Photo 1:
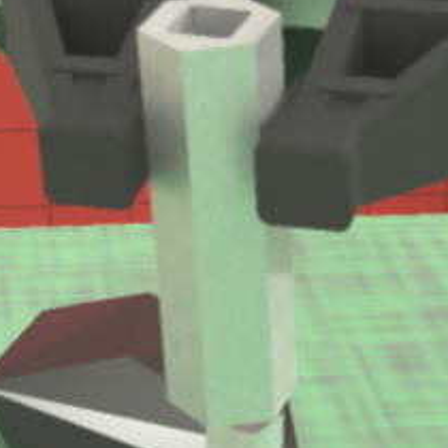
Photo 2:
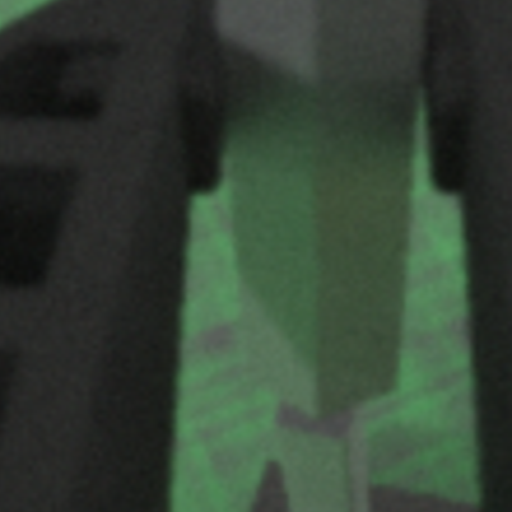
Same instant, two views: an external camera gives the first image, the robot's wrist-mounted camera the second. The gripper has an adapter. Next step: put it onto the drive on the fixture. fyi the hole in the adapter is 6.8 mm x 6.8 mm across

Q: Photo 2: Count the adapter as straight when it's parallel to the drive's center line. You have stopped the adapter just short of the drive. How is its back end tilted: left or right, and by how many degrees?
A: Right, 3°
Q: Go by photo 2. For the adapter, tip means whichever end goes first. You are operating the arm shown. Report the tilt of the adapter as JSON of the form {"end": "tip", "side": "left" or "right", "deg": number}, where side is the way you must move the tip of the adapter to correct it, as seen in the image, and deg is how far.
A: {"end": "tip", "side": "right", "deg": 3}
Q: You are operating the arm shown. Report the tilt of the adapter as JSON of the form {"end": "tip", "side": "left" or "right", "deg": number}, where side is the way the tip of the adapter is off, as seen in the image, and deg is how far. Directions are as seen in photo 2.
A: {"end": "tip", "side": "left", "deg": 3}
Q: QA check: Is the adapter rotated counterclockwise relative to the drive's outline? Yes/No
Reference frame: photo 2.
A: Yes
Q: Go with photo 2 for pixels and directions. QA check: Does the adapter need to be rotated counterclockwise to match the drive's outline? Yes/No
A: No
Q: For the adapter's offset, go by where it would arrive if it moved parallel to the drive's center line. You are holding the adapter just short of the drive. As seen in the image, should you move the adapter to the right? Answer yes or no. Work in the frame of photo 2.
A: No
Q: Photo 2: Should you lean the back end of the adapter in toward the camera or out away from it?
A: toward
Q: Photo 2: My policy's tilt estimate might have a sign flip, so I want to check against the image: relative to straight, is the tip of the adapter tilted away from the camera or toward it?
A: The tip is tilted toward the camera.
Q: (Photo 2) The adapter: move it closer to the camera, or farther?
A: Closer
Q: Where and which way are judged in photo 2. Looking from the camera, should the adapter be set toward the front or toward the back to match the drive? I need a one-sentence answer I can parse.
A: It should be set toward the front.
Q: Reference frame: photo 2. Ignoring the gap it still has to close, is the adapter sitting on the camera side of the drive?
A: No
